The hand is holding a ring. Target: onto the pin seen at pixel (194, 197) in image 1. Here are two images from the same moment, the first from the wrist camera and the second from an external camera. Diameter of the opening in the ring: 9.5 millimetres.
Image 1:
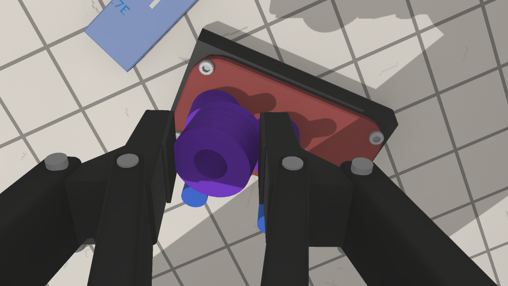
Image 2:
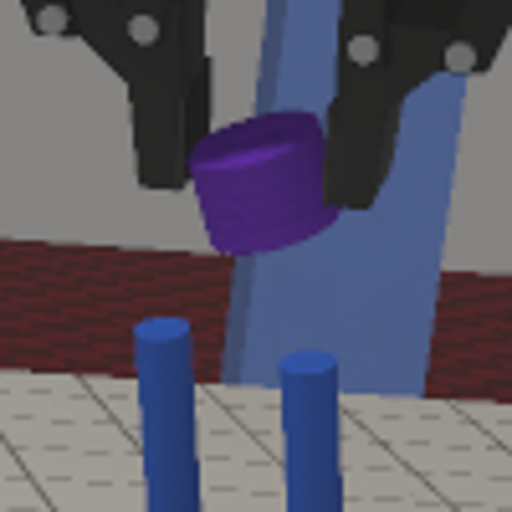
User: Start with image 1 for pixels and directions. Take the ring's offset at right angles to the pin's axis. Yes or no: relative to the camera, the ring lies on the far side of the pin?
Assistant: No
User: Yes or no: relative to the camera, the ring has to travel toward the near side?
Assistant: No
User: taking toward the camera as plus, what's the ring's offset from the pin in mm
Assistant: +30.9 mm
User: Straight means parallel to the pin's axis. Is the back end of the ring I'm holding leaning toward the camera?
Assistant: No.
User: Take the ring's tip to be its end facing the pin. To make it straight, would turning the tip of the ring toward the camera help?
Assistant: No
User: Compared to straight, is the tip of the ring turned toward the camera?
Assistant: Yes
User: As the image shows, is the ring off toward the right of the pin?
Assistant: Yes
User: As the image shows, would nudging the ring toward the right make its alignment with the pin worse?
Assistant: Yes
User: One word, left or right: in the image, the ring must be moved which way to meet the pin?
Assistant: left
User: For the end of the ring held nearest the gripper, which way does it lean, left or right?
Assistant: left
